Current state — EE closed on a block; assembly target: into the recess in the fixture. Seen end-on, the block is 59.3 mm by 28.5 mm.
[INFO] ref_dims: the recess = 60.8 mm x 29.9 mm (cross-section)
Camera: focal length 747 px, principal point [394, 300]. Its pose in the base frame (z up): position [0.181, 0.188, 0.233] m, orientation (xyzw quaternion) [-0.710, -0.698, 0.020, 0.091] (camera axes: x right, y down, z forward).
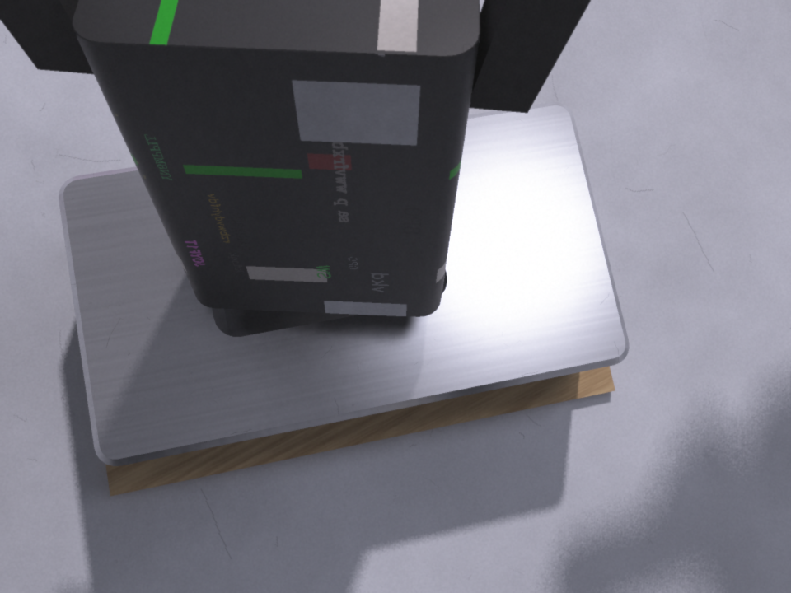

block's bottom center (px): [321, 261]
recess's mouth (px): [326, 262]
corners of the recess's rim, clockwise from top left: [198, 226], [428, 188], [451, 297], [217, 341]
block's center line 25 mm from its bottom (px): [313, 201]
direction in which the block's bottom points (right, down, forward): [-0.02, 0.47, 0.88]
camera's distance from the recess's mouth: 19.4 cm
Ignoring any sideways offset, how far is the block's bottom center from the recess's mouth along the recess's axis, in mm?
Unclear when looking along the axis: probably 0 to 12 mm. A look from the side would help.
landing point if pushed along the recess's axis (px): [321, 268]
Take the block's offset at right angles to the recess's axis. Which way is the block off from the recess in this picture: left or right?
left
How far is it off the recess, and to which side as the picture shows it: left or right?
1.2 mm to the left
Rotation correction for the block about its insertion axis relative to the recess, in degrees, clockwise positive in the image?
-14.9
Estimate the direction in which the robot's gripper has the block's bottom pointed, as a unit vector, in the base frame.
[0.33, 0.07, -0.94]
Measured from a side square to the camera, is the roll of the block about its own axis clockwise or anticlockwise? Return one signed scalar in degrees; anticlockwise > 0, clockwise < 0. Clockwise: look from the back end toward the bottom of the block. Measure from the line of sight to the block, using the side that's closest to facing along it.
-11.7
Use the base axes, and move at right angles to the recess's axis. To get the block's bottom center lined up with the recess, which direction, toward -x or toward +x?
-x
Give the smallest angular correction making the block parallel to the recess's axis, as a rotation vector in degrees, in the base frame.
[-4, 19, 0]
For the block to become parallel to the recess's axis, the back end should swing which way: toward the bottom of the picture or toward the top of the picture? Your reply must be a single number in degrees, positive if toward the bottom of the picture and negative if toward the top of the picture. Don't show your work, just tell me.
19.3
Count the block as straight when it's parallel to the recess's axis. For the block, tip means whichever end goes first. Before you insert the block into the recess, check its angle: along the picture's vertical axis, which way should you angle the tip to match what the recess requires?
Up
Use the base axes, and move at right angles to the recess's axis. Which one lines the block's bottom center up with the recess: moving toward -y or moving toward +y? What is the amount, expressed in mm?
1.3 mm +y
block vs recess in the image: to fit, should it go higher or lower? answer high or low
high
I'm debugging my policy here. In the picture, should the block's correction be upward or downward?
Upward
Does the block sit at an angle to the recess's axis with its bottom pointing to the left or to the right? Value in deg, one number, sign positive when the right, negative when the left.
4.5
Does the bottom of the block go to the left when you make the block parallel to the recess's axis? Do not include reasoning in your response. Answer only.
yes
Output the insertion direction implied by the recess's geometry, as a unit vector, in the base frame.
[0.00, 0.00, -1.00]
